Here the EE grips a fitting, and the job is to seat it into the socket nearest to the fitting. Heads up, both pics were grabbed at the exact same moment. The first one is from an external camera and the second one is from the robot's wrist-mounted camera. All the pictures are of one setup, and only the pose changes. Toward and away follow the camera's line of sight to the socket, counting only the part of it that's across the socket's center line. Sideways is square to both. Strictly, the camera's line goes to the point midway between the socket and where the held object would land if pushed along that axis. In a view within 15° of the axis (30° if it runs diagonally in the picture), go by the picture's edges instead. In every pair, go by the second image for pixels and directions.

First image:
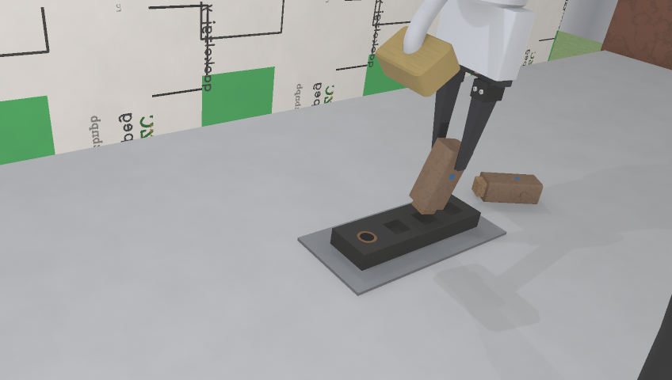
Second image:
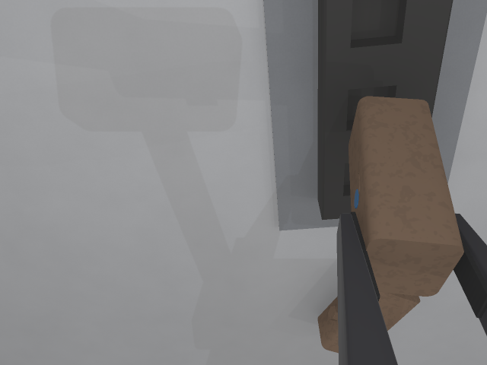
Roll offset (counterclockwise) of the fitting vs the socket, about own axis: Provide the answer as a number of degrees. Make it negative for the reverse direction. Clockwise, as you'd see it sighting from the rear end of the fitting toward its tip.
-6
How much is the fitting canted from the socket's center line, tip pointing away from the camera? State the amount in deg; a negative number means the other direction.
-5
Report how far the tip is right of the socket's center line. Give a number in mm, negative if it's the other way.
4.2

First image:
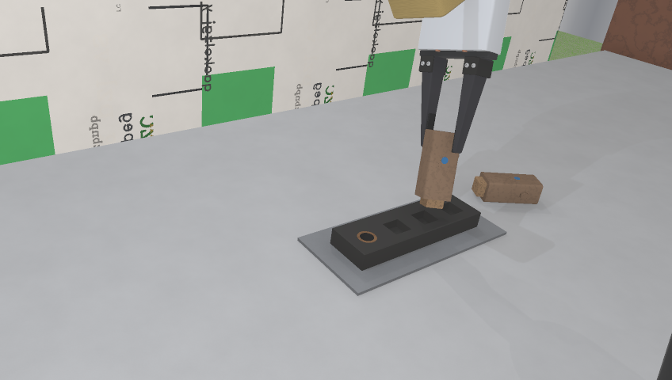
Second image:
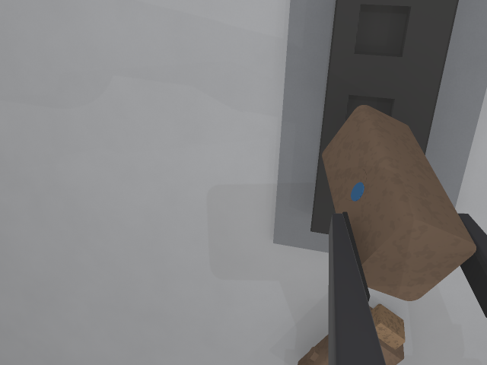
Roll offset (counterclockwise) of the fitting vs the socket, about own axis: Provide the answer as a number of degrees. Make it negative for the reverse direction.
-27
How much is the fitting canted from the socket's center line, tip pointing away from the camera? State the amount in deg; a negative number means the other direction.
-15
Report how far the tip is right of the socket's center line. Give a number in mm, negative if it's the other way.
-2.9

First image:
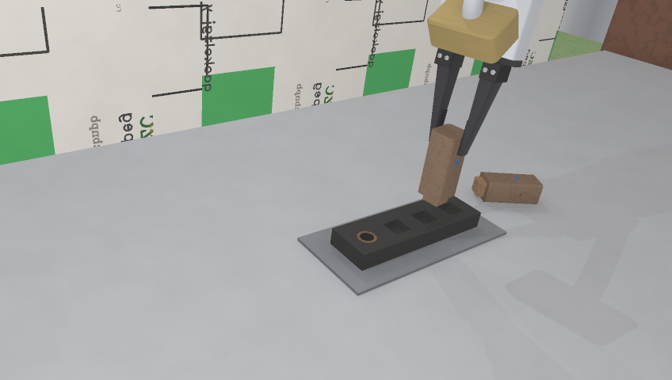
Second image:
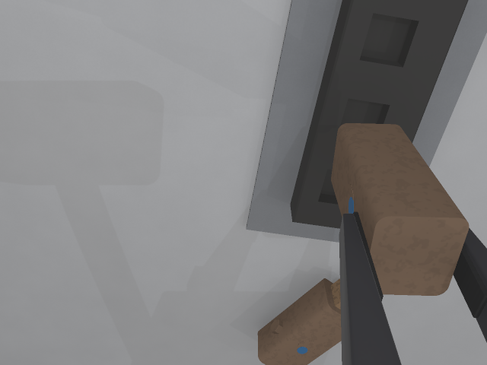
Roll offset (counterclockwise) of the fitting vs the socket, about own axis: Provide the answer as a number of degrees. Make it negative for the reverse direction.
8
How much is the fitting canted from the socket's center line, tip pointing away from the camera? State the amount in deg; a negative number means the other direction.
0
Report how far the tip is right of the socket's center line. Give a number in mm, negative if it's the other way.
-6.2

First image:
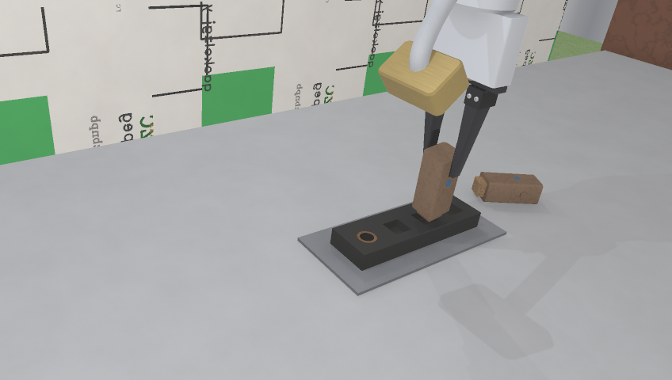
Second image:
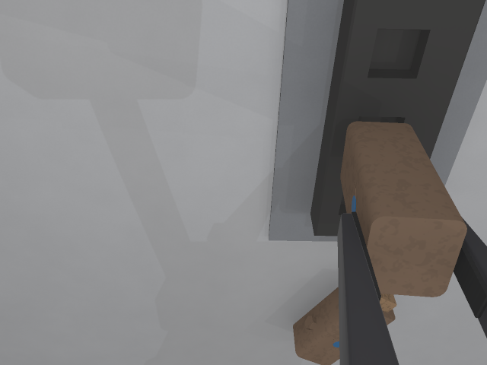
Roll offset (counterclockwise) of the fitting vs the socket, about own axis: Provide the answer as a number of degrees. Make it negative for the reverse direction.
1
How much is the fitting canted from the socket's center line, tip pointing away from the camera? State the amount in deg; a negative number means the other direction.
9
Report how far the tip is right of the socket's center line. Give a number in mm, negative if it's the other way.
-3.8
